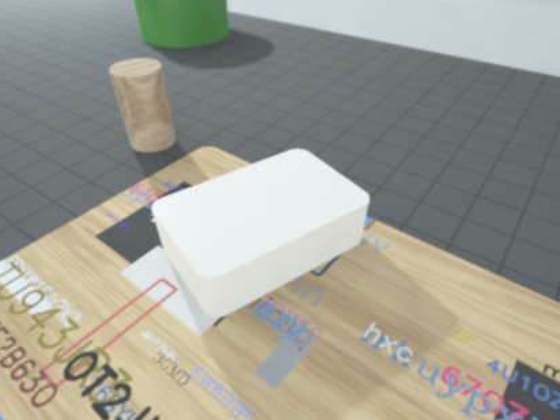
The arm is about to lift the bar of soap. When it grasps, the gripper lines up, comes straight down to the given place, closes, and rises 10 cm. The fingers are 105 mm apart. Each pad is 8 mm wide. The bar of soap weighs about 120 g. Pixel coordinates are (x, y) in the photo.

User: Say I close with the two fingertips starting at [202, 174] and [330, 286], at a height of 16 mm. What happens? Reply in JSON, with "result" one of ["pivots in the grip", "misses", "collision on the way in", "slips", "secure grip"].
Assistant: {"result": "secure grip"}
